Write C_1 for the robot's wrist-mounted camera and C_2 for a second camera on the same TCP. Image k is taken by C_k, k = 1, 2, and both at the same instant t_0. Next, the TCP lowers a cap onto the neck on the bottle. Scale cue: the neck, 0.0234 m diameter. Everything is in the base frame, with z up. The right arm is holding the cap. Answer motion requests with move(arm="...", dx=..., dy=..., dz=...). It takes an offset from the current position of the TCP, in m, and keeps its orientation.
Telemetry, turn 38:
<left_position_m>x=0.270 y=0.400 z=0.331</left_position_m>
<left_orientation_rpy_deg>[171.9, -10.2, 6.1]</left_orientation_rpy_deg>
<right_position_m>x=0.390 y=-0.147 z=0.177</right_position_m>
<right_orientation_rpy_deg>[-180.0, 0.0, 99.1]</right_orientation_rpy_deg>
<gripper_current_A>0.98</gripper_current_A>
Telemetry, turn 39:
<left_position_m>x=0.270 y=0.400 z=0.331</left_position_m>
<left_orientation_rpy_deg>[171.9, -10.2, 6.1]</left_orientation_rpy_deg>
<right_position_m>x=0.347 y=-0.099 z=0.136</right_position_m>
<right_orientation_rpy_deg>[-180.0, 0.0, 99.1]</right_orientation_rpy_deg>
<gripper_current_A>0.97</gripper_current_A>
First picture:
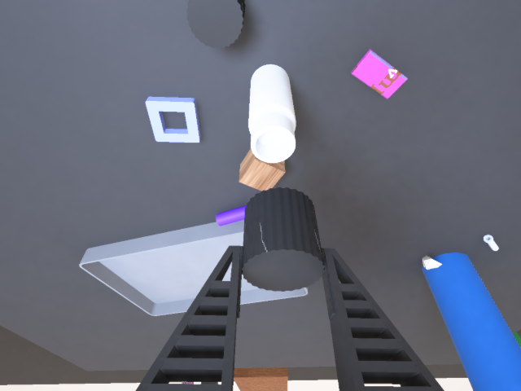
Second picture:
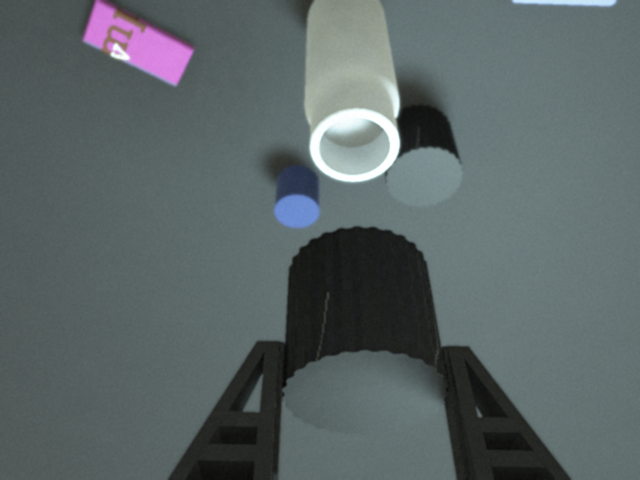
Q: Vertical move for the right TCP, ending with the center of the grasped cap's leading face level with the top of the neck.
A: move(arm="right", dx=0.000, dy=0.000, dz=-0.045)
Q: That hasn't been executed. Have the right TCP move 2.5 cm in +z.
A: move(arm="right", dx=0.000, dy=0.000, dz=0.025)
